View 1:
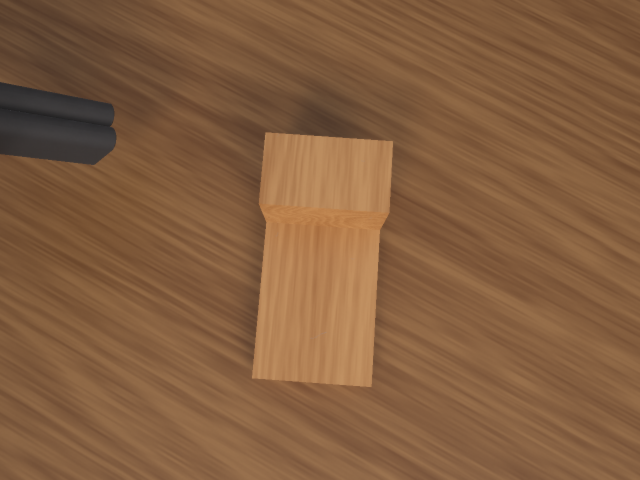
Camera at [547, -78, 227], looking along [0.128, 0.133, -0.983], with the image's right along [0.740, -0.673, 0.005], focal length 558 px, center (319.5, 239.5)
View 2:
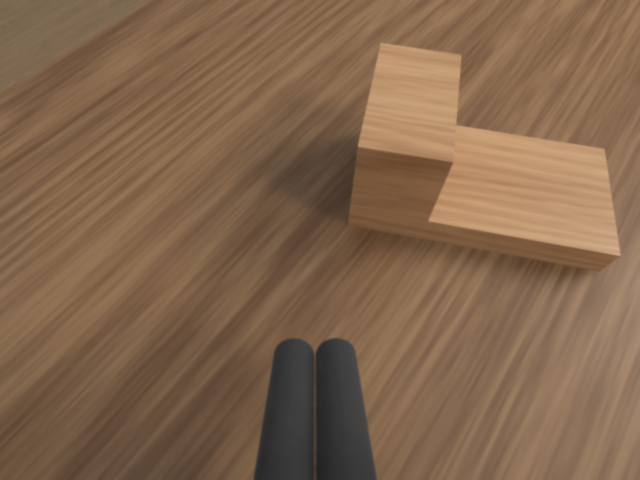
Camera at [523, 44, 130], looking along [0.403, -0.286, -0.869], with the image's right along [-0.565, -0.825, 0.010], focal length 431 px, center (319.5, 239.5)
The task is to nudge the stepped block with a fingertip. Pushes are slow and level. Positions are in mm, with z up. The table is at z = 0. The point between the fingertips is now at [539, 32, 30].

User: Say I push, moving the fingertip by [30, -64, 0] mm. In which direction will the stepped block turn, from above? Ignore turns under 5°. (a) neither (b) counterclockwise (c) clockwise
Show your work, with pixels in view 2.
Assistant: The push goes from [314, 383] to [438, 170].
In view 2, it goes mostly up.
The center of mass is at [447, 164]. Projected to the push's height, it's at [460, 131].
The push's line passes through the center of mass.
Pushing up, through the center of mass, slides it with almost no turn.
Answer: a

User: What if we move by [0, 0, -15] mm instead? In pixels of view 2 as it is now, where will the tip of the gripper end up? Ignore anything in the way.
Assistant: [314, 395]

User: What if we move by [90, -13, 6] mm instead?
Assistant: [184, 102]

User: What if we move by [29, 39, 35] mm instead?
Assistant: [3, 323]

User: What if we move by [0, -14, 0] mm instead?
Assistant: [363, 349]
